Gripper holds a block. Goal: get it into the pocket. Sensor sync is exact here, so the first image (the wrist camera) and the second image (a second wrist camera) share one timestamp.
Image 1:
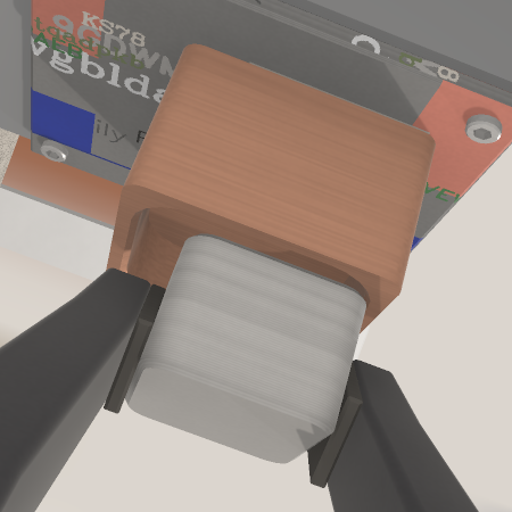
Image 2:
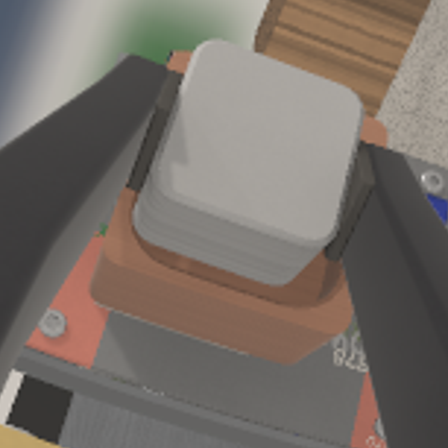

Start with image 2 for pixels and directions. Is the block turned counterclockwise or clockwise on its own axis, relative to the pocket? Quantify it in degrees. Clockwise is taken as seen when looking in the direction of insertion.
clockwise, 1 deg

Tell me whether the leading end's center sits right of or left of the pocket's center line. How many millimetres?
left, 4.3 mm

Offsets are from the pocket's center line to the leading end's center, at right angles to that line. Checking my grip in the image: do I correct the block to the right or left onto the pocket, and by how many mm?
Right, 4.3 mm
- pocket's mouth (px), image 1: (237, 288)
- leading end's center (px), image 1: (262, 292)
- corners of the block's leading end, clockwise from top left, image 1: (197, 228), (368, 293), (316, 346), (170, 292)
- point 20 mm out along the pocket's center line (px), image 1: (197, 403)
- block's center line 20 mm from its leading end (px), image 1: (224, 410)
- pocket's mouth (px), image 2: (256, 187)
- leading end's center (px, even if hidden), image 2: (231, 190)
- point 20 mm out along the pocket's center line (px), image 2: (289, 138)
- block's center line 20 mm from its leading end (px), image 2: (262, 141)
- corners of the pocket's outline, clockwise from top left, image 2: (186, 65), (372, 132), (333, 315), (122, 246)
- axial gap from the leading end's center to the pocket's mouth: 0.2 mm
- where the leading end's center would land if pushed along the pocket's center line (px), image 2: (231, 191)
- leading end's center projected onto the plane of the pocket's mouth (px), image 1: (262, 291)
